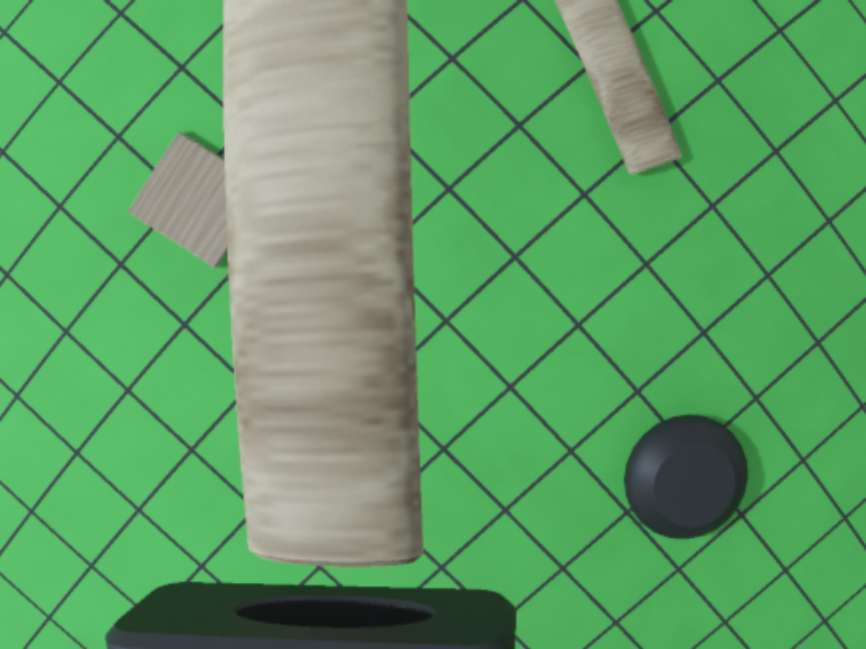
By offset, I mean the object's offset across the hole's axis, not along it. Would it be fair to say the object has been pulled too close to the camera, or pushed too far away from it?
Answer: pushed
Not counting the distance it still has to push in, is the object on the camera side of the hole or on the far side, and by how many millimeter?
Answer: On the far side, 6.7 mm.
